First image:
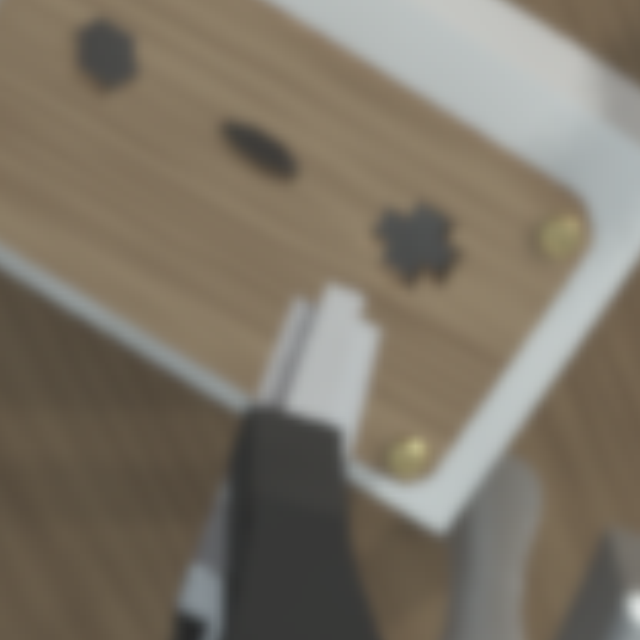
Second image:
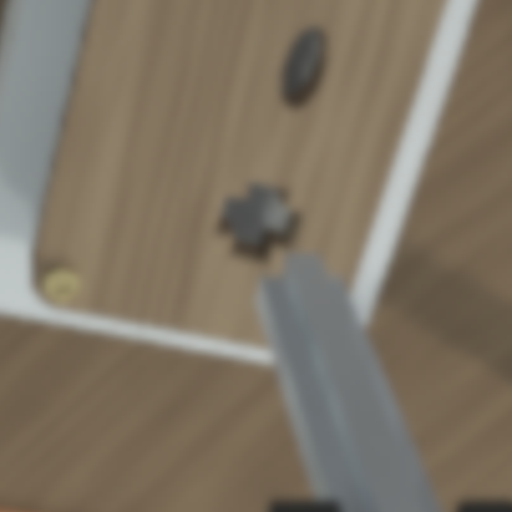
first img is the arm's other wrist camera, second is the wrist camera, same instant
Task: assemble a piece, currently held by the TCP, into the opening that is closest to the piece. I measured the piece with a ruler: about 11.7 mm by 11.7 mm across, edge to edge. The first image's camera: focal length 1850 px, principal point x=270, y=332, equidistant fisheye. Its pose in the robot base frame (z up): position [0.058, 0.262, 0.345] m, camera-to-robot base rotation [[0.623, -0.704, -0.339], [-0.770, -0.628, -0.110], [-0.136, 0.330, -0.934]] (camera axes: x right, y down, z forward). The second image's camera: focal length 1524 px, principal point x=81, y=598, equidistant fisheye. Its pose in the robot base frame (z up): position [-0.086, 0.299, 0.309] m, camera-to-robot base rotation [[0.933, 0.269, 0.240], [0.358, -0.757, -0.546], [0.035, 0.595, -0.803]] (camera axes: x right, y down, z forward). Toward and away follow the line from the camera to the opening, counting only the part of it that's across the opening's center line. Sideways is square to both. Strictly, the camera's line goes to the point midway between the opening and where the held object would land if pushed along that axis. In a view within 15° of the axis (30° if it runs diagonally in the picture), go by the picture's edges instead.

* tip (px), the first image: x=332, y=329
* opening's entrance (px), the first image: x=412, y=247
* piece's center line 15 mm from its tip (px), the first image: x=320, y=368
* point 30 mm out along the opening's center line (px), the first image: x=399, y=309
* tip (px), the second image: x=298, y=289
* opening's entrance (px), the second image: x=258, y=222
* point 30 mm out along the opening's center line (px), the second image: x=285, y=298
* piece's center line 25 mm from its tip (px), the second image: x=329, y=373
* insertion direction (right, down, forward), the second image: [-0.03, -0.60, 0.80]
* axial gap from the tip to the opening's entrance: 44.1 mm
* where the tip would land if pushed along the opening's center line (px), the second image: x=255, y=178
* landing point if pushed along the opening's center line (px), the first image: x=362, y=235
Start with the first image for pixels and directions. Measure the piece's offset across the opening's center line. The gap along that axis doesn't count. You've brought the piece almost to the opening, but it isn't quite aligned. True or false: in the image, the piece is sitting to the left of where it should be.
True
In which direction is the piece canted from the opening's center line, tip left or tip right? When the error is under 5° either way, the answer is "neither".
neither
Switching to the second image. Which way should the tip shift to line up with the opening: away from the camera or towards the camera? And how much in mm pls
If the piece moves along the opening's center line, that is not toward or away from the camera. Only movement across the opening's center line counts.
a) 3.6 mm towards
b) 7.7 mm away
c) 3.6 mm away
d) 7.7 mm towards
b
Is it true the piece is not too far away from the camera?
Yes
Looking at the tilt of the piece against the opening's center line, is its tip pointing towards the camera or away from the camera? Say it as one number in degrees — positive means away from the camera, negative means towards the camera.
0
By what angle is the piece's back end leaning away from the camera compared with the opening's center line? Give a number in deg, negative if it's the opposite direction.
0
